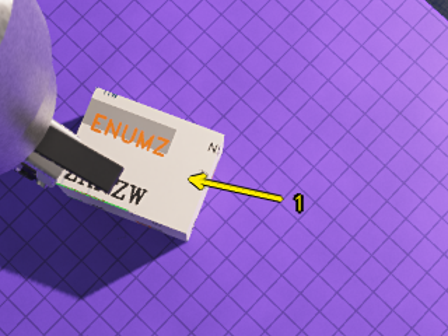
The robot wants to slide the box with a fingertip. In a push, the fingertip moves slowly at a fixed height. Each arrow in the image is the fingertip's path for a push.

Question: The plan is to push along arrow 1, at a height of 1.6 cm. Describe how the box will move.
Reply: It slides along with almost no turn.
